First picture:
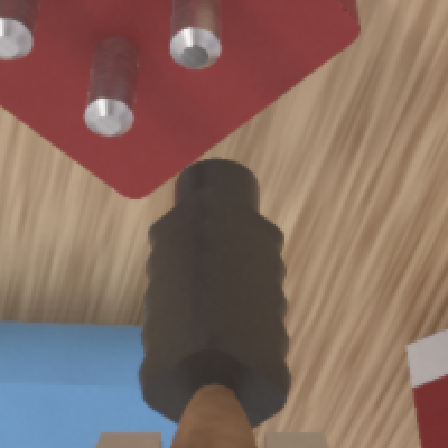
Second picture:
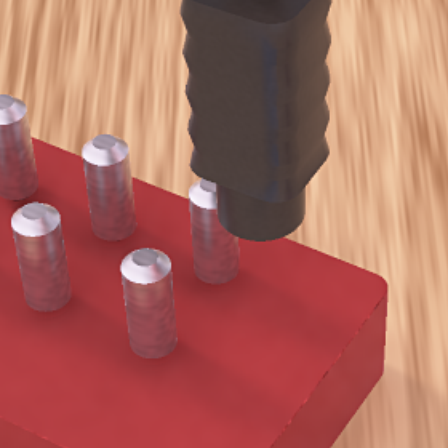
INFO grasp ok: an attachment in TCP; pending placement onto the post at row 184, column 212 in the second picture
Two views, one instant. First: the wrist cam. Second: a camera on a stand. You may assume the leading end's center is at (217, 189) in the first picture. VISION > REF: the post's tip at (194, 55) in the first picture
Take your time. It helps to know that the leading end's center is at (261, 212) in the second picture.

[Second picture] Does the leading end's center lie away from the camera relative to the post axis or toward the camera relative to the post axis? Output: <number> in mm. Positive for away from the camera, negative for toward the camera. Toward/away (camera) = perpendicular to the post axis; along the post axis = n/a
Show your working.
The second picture: leading end at (261, 212), post at (212, 184)
The first picture: leading end at (217, 189), post at (194, 55)
Let g be the gap along the axis, d the offset away from the second picture's camera, and s the offset to the right in the second picture
s ≈ 6.0 mm
In the second picture it looks -3.7 mm out along the axis: 0.75 g + 0.67 d - 0.01 s = -3.7
In the first picture it looks 16.4 mm out along the axis: 0.58 g - 0.8 d + 0.14 s = 16.4
Solving: g = 7.6 mm, d = -13.9 mm
Answer: -13.9
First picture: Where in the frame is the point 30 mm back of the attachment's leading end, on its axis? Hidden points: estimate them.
(214, 377)
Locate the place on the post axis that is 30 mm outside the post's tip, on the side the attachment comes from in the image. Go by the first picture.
(188, 224)
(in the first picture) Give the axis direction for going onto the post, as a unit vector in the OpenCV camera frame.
[0.00, -0.62, 0.79]
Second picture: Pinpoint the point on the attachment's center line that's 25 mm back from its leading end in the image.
(257, 43)
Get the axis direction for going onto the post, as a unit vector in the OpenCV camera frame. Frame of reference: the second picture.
[0.00, 0.69, 0.73]
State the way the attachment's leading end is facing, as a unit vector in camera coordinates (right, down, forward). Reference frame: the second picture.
[0.00, 0.69, 0.73]
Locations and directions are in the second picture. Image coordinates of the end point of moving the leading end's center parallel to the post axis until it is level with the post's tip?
(262, 257)
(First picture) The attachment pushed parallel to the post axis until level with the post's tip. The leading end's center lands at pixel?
(217, 150)
